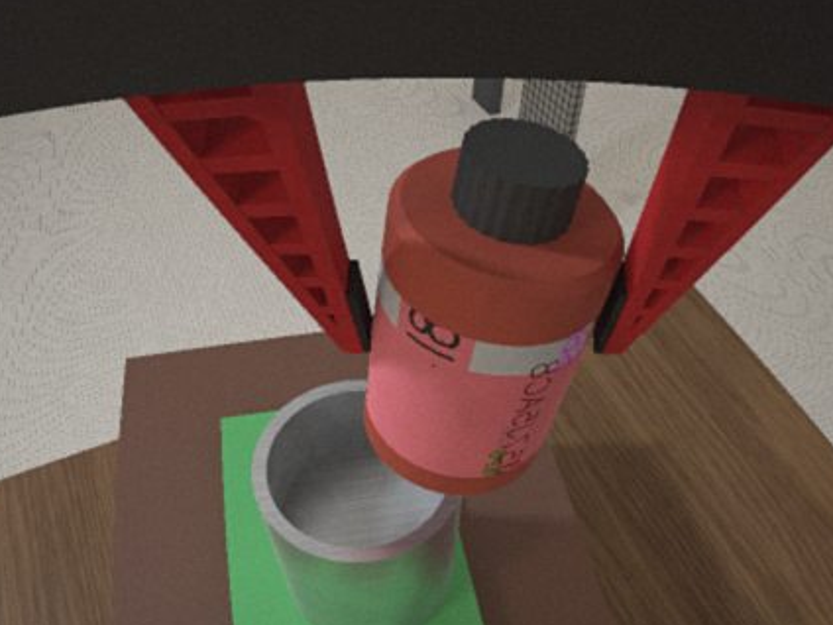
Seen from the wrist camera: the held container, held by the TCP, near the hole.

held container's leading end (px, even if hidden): [453, 421]
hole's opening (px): [357, 463]
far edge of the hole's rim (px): [361, 390]
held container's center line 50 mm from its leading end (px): [494, 269]
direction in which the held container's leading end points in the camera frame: [-0.18, 0.63, 0.75]
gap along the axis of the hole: 21.1 mm
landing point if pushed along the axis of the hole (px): [448, 467]

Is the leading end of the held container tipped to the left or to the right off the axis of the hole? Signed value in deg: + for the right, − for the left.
-6

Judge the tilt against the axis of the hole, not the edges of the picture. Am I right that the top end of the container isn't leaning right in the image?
No
